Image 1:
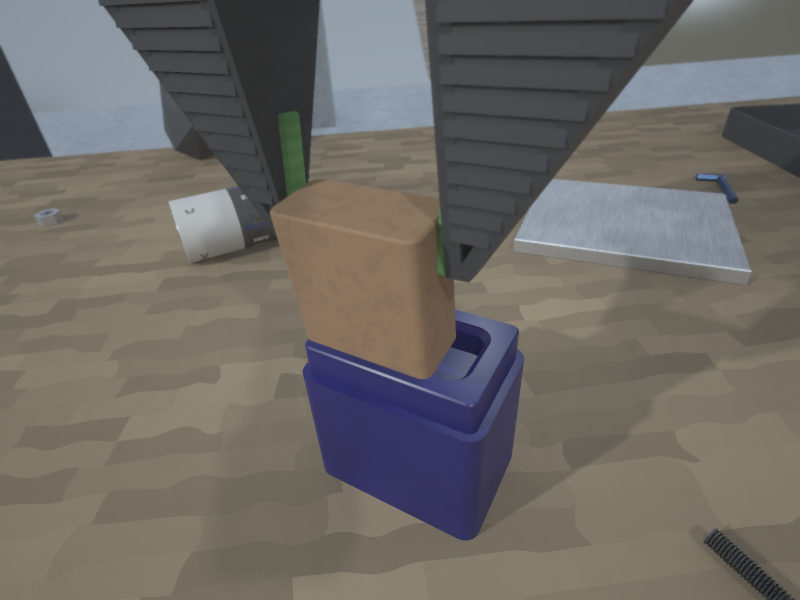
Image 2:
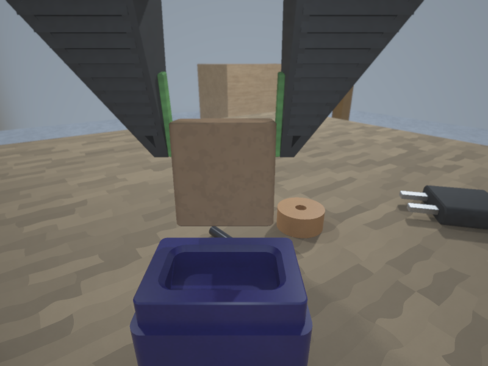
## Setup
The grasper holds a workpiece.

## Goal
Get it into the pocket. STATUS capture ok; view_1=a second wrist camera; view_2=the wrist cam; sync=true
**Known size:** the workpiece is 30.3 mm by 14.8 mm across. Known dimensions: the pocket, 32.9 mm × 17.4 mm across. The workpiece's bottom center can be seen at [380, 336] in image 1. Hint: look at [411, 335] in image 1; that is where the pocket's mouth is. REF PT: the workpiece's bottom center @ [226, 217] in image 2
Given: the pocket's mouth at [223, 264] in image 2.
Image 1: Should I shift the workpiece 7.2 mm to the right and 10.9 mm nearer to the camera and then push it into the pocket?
Not yet. That move goes the wrong way. Swing the workpiece's top 3° to the right and 5° further from the camera, pivoting on its bottom. Move the workpiece 7.2 mm to the right and 10.9 mm further from the camera. Then push it straight in.
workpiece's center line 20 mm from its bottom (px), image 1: [367, 260]
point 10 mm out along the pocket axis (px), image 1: [410, 302]
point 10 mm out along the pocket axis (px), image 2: [222, 236]
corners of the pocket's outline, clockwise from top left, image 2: [175, 247], [275, 247], [281, 285], [161, 285]
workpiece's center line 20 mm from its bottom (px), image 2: [224, 157]
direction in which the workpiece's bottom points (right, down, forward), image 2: [0.00, 0.95, 0.30]
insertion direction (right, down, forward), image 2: [0.00, 0.92, 0.39]
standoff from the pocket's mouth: 9.0 mm
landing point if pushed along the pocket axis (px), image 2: [226, 240]
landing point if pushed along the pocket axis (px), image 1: [383, 368]
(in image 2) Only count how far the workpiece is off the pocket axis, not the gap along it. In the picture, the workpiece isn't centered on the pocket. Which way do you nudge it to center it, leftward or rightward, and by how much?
Leftward, 1.3 mm
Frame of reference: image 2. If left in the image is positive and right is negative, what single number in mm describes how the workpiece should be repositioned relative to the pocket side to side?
+1.3 mm
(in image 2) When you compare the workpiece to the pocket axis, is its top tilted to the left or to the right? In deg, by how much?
0°
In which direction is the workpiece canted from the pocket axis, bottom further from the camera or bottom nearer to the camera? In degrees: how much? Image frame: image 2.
6° nearer
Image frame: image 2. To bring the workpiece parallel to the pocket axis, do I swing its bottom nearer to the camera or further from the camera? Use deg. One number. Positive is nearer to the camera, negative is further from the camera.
-6
